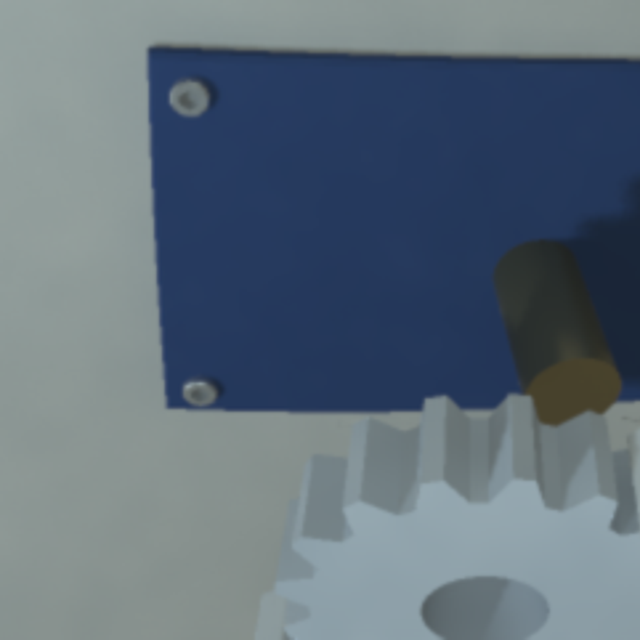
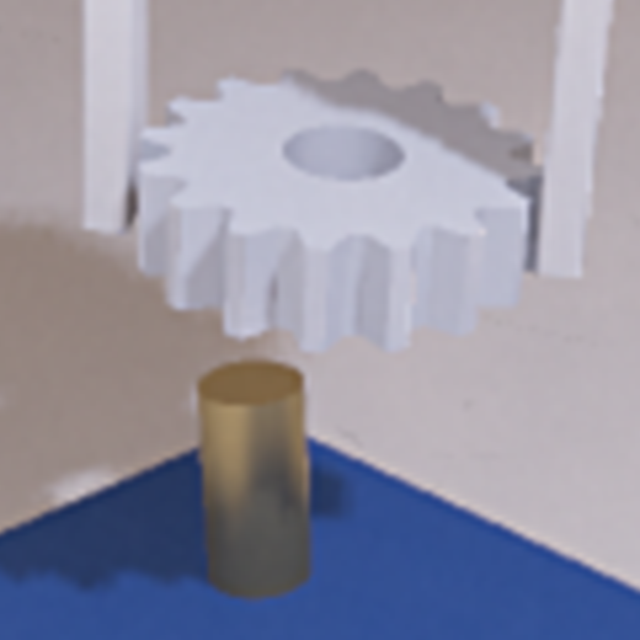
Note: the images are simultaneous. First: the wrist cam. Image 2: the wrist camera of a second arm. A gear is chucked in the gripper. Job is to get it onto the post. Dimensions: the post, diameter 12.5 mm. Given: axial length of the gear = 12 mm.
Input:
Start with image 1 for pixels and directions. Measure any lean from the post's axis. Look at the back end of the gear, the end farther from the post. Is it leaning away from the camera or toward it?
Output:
Toward it
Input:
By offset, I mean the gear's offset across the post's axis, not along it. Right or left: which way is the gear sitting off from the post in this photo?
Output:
left
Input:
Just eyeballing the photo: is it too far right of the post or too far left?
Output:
It's too far left.
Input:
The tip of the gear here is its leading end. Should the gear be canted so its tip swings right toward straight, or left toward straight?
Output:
Left
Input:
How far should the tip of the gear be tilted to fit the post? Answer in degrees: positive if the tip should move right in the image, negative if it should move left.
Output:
-8°
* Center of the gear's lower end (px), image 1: (484, 530)
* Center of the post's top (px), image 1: (573, 393)
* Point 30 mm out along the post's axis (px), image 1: (632, 577)
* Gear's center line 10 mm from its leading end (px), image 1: (484, 599)
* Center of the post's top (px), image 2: (251, 382)
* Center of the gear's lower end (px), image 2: (337, 248)
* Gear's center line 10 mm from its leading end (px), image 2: (342, 168)
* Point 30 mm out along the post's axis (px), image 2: (238, 140)
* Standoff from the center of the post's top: 2.04 cm
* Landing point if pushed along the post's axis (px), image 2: (343, 415)
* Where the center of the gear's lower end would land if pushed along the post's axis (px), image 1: (459, 406)
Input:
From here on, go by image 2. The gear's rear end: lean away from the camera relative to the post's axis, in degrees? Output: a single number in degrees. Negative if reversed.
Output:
-7
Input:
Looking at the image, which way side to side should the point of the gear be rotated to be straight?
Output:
Right
